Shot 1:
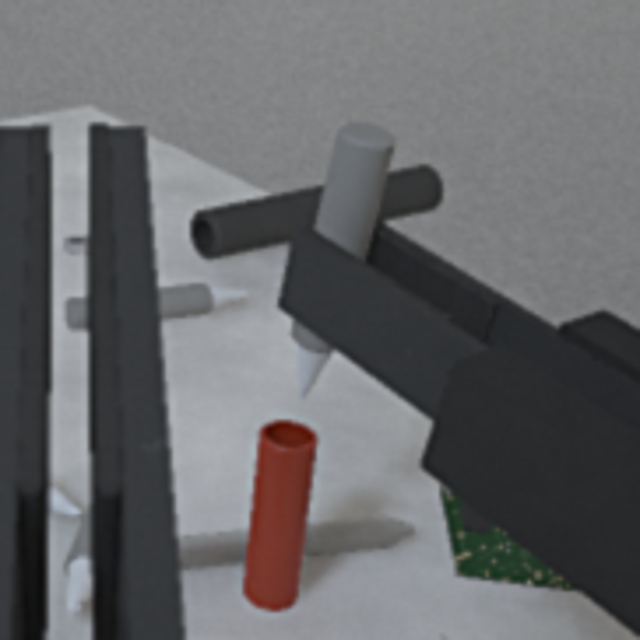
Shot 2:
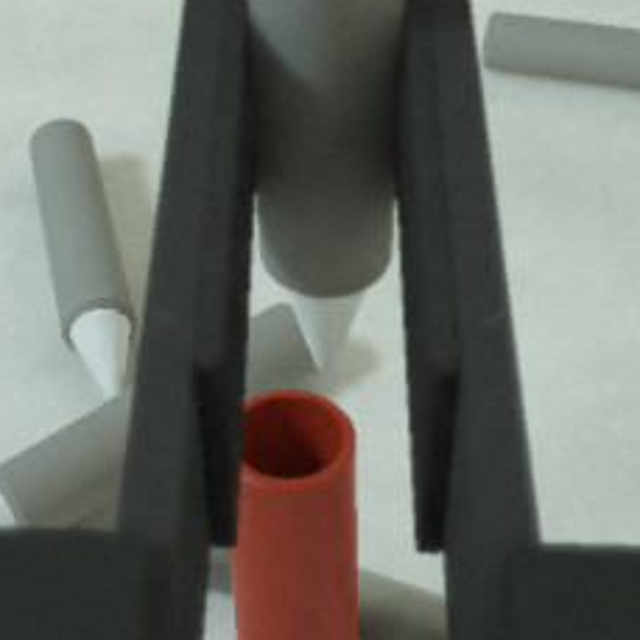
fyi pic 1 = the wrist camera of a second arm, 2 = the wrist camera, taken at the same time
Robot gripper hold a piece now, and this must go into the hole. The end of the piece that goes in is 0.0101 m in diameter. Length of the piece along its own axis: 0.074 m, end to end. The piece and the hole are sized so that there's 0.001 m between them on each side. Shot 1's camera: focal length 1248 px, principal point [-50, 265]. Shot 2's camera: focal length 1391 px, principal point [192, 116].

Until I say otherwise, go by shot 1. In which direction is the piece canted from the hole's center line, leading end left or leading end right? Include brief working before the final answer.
Leading end at [302, 394]
50 mm back along its center line: [344, 223]
If it were straight, that would be at [324, 214]
The difference has a component of 21.4 px right
At about 4.42 px/mm, that's 21.4 / 4.42 = 4.8 mm
Its top leans asin(4.8 / 50) = 6° that way, so its leading end points left
Final answer: Left
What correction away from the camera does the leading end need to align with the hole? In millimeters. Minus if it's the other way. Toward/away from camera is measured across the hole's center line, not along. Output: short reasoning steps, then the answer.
Shot 1: leading end at [302, 394], hole at [288, 434]
Shot 2: leading end at [325, 363], hole at [288, 436]
Let g be the gap along the axis, d the offset away from shot 1's camera, and s the offset to the right in shot 1
s ≈ 2.3 mm
In shot 1 it looks 10.7 mm out along the axis: 0.85 g + 0.53 d = 10.7
In shot 2 it looks 4.2 mm across the axis (right is positive): 0.76 d + 0.65 s = 4.2
Solving: g = 10.4 mm, d = 3.6 mm
Final answer: -3.6
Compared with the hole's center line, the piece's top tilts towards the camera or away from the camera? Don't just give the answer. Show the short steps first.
Leading end at [302, 394]
50 mm back along its center line: [344, 223]
If it were straight, that would be at [324, 214]
The difference has a component of 5.9 px towards the camera
At about 1.6 px/mm, that's 5.9 / 1.6 = 3.7 mm
Its top leans asin(3.7 / 50) = 4° that way, so its leading end points away from the camera
Final answer: Towards
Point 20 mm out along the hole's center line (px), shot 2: [282, 299]
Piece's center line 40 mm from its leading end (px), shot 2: [325, 70]
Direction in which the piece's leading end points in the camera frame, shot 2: [0.06, 0.75, 0.66]
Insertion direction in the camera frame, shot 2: [0.07, 0.82, 0.56]
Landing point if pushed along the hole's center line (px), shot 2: [326, 431]
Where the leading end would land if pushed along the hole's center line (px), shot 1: [298, 428]
